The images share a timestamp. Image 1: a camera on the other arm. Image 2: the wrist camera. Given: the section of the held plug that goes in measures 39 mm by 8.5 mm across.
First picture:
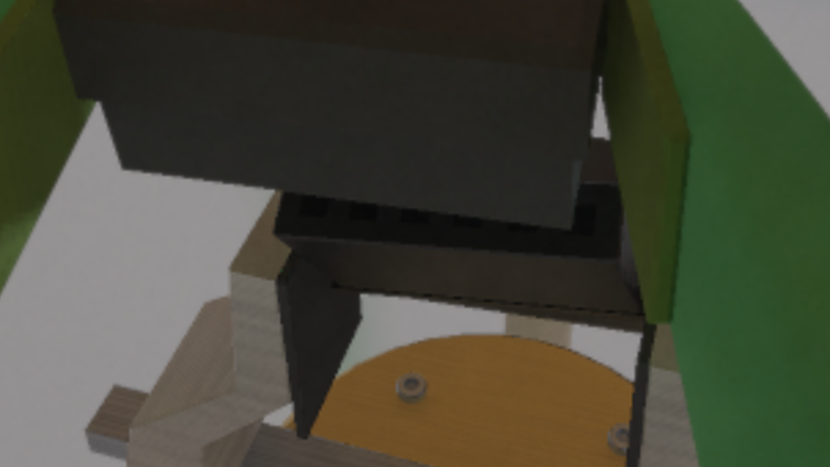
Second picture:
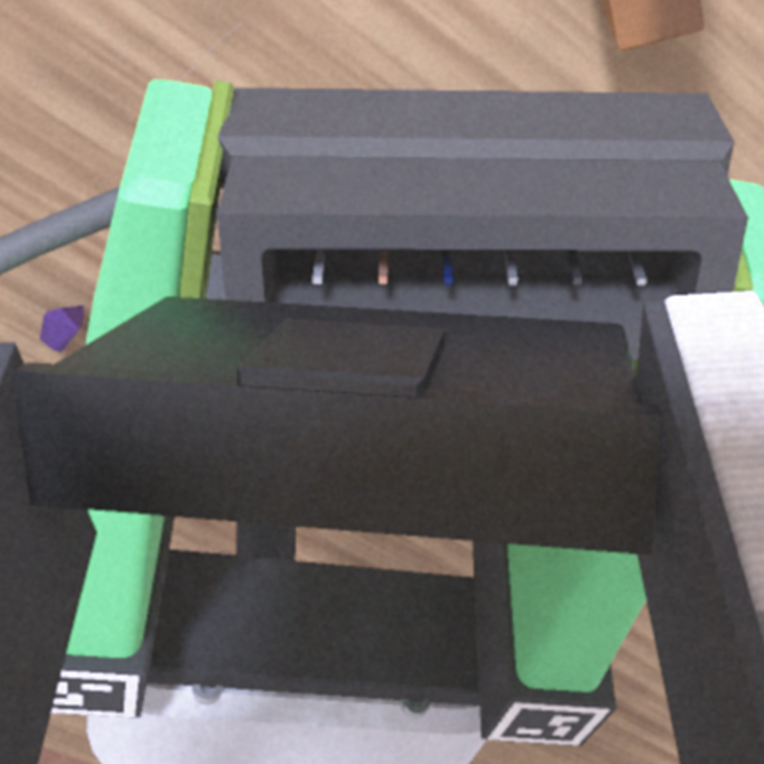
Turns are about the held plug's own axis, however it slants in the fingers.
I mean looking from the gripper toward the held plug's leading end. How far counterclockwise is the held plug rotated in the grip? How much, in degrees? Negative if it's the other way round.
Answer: -6

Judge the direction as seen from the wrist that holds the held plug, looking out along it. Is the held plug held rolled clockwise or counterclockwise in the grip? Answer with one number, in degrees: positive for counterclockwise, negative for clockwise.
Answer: -6

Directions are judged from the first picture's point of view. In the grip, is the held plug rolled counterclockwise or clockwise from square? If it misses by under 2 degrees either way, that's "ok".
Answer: counterclockwise

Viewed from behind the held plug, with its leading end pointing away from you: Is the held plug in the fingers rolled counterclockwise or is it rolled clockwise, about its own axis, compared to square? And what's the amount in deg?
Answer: clockwise, 6 degrees
